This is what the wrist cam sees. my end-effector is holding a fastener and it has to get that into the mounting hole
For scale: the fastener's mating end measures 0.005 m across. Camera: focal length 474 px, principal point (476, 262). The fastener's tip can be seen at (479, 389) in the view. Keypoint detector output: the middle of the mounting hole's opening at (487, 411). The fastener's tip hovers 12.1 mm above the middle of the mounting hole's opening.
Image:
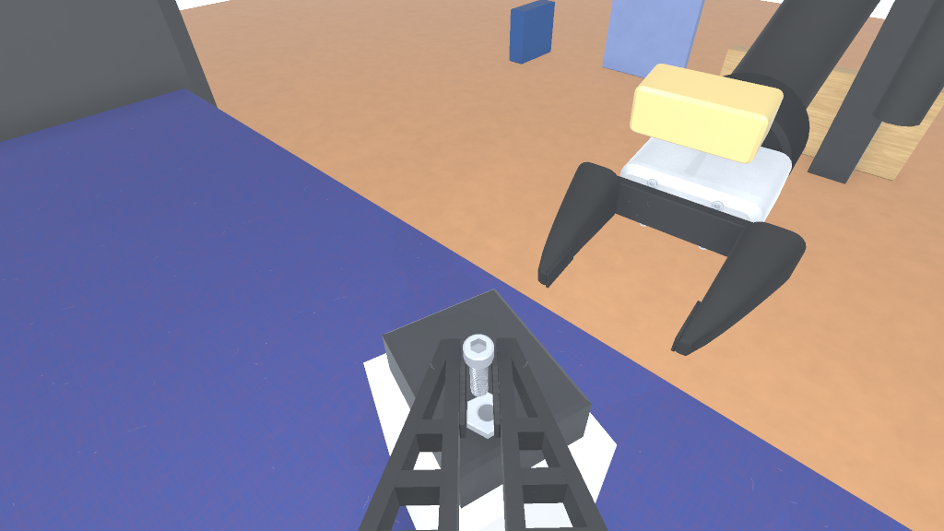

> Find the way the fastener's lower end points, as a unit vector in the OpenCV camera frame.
[0.02, 0.69, 0.72]
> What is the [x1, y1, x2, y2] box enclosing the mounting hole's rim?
[478, 403, 496, 420]
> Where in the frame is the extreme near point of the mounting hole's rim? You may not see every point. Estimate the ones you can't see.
(487, 420)
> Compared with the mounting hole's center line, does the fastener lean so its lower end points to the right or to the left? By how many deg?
0°
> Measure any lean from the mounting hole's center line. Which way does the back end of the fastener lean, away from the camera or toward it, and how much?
Toward the camera, 5 degrees.
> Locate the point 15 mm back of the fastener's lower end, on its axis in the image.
(478, 360)
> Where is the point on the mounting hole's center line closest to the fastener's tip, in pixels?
(487, 388)
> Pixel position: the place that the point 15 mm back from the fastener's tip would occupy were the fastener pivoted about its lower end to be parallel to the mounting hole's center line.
(478, 355)
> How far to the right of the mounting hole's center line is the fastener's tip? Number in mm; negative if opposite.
-2.3
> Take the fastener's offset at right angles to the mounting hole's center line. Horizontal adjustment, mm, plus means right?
2.3 mm
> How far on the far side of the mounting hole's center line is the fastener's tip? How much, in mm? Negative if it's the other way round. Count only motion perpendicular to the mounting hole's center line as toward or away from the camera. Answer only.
-0.3
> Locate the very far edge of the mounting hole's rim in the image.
(487, 403)
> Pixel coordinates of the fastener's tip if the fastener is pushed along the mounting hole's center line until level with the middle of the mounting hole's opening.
(479, 412)
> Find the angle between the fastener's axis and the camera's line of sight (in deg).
29
